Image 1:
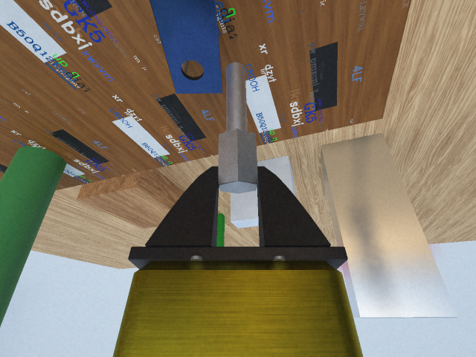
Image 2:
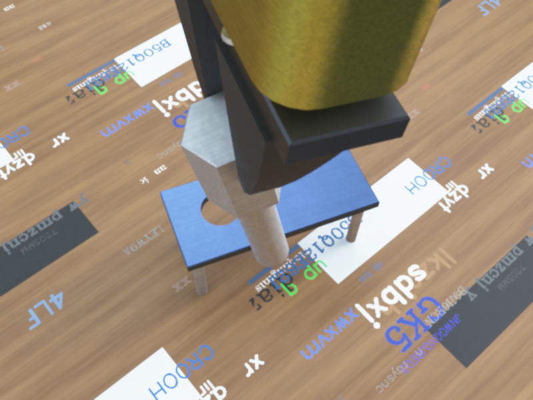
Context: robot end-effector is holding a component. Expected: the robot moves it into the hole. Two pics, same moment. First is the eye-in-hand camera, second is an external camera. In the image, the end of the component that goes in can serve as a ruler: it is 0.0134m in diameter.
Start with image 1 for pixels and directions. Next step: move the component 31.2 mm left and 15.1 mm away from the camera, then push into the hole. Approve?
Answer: No. Swing the component's back end 2 degrees left and 11 degrees toward the camera, pivoting on its tip. Then make that move, and slide it straight in.
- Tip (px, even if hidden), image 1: (235,68)
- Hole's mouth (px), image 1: (192,70)
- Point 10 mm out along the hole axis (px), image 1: (191,79)
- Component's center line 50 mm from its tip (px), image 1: (237,130)
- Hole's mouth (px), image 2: (220,208)
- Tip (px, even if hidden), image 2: (272,252)
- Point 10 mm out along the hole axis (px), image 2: (219,195)
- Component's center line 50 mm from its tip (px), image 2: (249,191)
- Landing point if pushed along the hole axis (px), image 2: (271,266)
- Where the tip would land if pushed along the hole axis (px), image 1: (235,57)
